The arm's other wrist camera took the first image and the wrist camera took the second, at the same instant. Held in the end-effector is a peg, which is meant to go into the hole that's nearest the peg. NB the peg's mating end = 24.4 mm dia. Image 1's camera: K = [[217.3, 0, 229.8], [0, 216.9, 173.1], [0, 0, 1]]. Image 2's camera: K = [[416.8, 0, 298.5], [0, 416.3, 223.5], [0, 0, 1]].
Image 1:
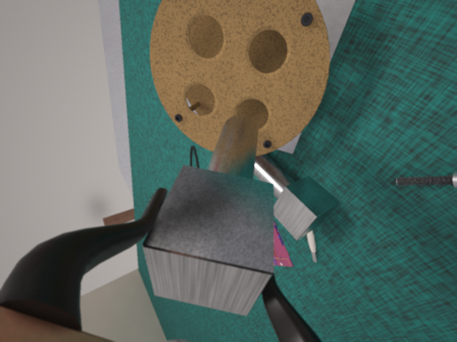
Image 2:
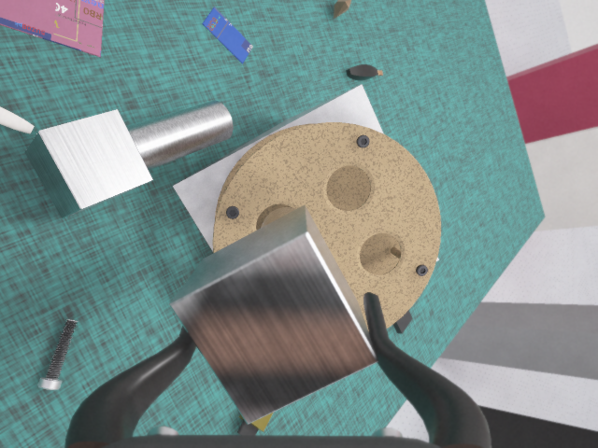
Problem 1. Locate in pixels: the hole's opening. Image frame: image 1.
(252, 115)
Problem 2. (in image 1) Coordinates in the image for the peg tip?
(240, 132)
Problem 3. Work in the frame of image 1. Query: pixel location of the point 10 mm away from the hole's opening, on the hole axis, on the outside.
(249, 120)
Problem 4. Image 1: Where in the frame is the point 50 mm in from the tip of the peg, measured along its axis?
(228, 182)
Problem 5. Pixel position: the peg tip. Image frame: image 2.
(287, 232)
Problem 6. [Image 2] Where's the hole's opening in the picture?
(279, 227)
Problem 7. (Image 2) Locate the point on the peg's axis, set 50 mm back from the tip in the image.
(283, 266)
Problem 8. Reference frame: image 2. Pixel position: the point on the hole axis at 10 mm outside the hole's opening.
(282, 231)
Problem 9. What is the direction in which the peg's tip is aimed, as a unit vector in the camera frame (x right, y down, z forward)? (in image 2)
[0.00, -0.22, 0.98]
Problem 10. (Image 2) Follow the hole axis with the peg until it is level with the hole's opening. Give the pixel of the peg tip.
(279, 220)
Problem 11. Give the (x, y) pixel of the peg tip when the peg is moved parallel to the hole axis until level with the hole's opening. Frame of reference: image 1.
(248, 118)
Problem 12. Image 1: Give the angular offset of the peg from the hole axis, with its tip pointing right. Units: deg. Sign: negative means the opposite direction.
-8
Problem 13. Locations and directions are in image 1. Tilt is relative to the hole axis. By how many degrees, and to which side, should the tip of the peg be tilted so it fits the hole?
8° to the right
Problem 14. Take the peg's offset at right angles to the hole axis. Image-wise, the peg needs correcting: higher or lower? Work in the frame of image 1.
Higher
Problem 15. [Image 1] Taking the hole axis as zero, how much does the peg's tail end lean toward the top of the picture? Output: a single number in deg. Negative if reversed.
-6
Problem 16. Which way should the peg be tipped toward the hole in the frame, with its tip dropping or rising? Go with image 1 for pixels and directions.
dropping
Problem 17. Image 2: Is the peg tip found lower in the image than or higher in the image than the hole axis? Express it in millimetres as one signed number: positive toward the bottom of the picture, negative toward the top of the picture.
-4
